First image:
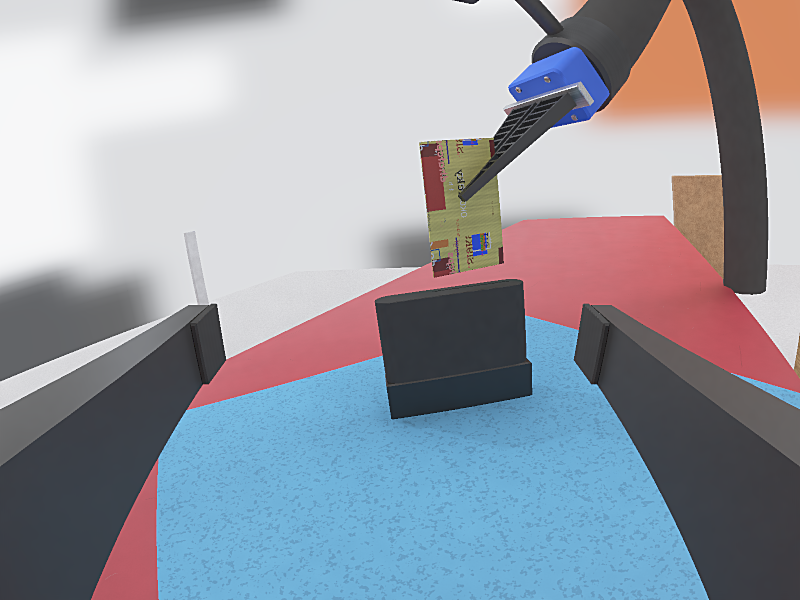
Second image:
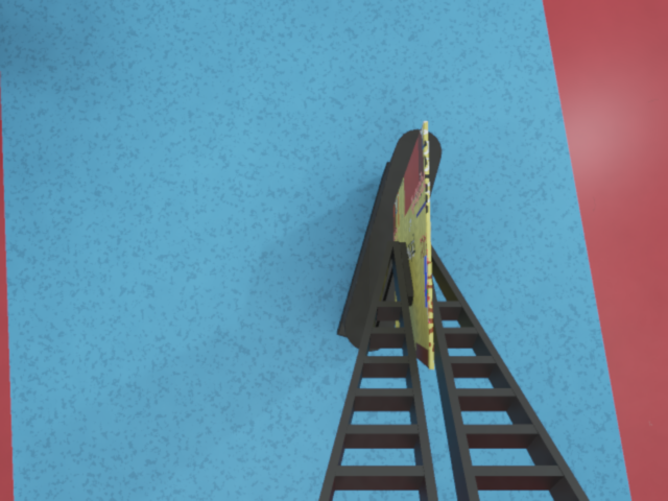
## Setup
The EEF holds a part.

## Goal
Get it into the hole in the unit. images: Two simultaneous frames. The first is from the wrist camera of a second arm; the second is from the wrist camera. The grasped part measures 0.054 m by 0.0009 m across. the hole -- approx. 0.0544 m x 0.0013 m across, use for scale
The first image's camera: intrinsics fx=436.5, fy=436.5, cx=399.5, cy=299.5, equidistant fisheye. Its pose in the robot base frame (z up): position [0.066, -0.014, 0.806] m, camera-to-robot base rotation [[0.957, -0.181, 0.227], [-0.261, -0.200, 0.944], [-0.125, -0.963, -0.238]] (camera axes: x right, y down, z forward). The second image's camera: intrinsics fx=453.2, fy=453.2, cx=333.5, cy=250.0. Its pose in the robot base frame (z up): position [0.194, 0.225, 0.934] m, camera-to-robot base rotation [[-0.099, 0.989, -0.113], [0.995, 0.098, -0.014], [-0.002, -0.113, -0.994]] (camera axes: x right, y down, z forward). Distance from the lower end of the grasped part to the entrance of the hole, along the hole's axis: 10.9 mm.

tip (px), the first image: (470, 270)
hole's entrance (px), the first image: (471, 286)
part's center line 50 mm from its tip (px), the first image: (463, 194)
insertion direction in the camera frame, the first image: [0.13, 0.96, 0.24]
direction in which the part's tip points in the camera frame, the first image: [0.11, 0.95, 0.29]
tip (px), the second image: (395, 271)
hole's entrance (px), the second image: (391, 273)
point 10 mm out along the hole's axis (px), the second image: (395, 271)
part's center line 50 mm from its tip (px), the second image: (409, 258)
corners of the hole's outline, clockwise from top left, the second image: (406, 214), (409, 215), (376, 333), (373, 332)
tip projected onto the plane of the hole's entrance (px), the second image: (392, 273)
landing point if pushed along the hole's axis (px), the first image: (471, 286)
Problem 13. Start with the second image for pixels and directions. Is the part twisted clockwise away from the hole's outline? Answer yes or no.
No
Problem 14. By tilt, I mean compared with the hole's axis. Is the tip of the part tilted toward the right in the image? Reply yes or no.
yes
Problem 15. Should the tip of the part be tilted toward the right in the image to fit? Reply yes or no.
no
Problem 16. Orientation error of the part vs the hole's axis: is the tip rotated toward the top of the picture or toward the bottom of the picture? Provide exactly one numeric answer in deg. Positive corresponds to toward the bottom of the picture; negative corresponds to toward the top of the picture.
0.4
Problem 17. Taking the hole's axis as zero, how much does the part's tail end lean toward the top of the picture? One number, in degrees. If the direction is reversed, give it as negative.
0.4
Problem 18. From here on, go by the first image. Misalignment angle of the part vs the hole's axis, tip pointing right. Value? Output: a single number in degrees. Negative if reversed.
-1.0
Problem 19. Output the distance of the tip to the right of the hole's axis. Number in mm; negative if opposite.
-0.1
